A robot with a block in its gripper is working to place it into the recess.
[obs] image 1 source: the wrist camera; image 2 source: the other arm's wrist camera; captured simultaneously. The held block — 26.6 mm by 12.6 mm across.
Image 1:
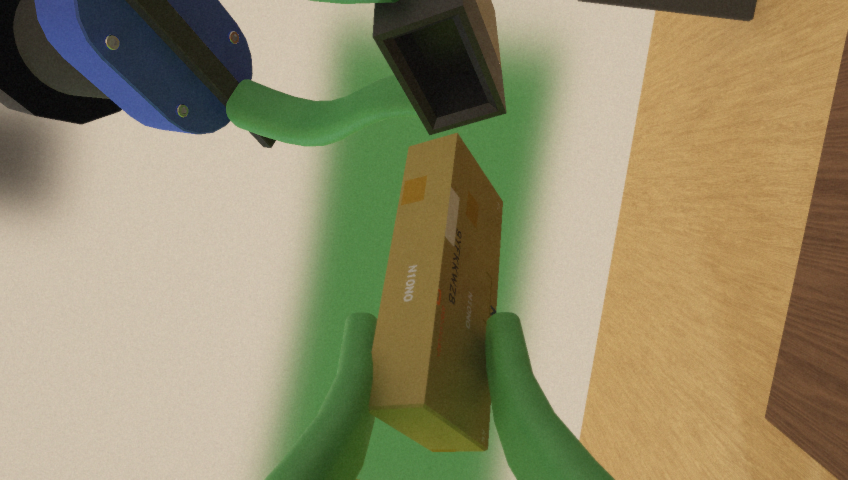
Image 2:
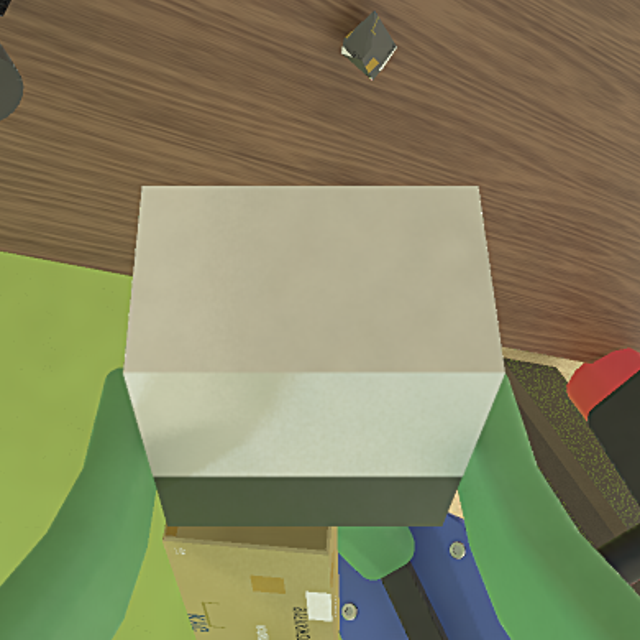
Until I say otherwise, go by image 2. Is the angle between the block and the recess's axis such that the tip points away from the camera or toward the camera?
away
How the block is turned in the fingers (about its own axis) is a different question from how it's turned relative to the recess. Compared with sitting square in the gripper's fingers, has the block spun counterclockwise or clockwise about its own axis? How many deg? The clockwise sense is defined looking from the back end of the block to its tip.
counterclockwise, 29°
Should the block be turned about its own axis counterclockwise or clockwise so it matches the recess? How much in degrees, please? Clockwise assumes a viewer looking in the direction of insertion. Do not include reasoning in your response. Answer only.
clockwise, 6°
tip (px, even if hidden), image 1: [458, 173]
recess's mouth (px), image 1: [444, 77]
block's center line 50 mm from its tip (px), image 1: [435, 367]
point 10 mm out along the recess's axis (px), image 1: [445, 105]
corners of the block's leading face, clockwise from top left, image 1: [411, 145], [456, 132], [500, 199], [459, 208]
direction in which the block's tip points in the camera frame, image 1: [0.12, -0.83, 0.55]
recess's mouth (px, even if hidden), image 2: [303, 446]
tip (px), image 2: [249, 509]
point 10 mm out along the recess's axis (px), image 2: [302, 473]
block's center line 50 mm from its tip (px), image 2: [270, 622]
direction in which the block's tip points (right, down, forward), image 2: [-0.06, -0.65, -0.75]
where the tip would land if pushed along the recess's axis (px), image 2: [245, 447]
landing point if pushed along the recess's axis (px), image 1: [454, 99]
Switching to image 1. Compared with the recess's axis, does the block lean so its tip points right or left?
right
